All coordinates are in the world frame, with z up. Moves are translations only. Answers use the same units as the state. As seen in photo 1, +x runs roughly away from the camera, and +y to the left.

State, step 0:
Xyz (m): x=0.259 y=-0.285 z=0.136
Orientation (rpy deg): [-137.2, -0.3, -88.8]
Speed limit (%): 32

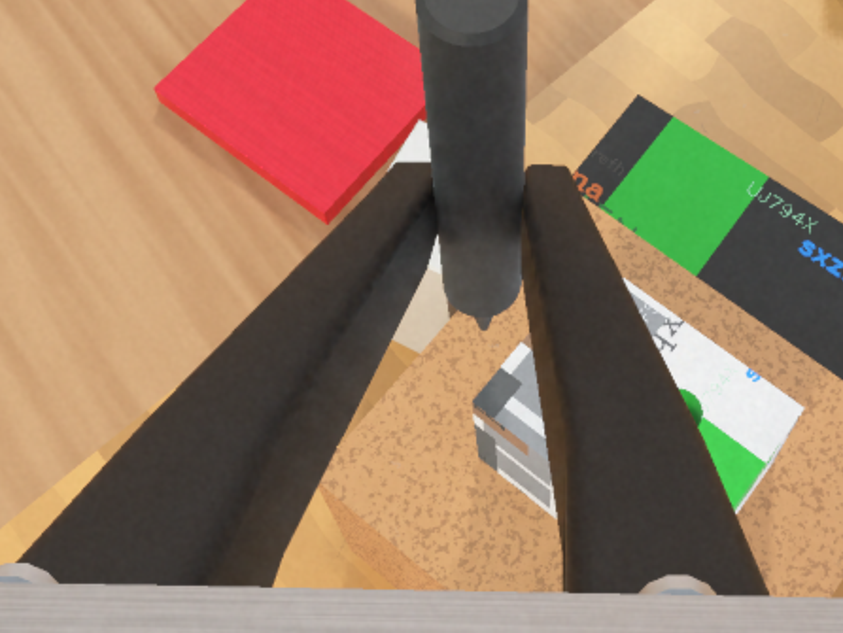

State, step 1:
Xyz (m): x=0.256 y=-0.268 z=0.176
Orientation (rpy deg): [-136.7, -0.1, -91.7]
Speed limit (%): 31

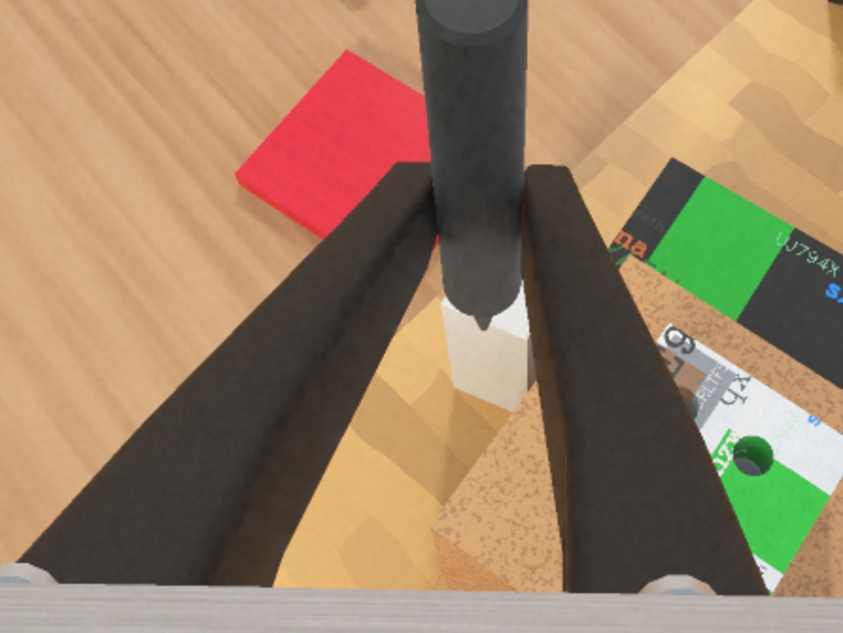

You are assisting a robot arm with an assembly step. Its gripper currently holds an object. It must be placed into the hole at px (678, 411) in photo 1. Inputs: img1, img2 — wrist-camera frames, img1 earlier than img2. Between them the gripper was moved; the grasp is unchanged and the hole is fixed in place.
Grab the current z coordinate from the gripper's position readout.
0.176
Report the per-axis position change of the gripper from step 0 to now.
x=-0.003 y=0.017 z=0.040
